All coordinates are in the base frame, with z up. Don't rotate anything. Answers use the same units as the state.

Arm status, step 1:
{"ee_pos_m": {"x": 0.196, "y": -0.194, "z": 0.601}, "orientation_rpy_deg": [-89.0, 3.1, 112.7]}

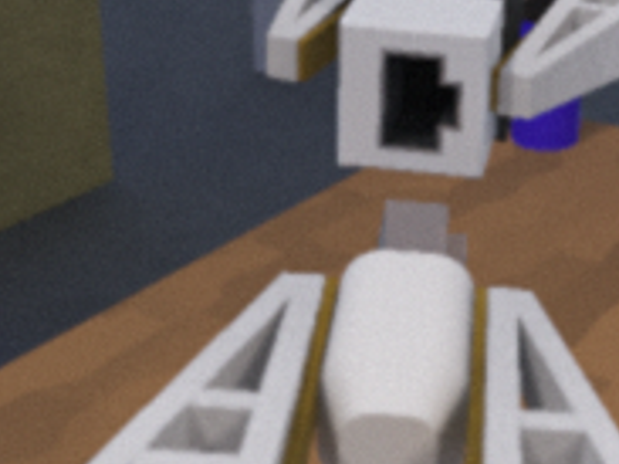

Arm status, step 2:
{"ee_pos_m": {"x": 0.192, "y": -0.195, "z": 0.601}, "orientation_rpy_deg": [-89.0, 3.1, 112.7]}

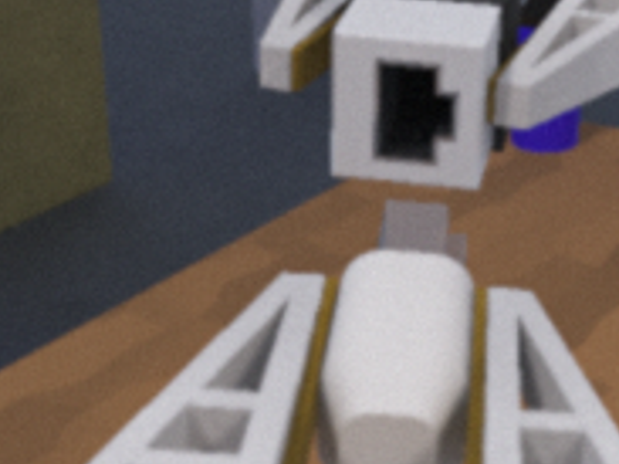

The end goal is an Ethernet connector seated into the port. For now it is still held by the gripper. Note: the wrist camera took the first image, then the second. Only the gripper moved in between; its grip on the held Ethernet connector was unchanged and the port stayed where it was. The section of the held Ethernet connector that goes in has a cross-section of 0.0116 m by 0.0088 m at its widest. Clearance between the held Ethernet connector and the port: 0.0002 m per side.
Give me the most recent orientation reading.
[-89.0, 3.1, 112.7]
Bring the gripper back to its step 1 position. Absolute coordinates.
{"x": 0.196, "y": -0.194, "z": 0.601}
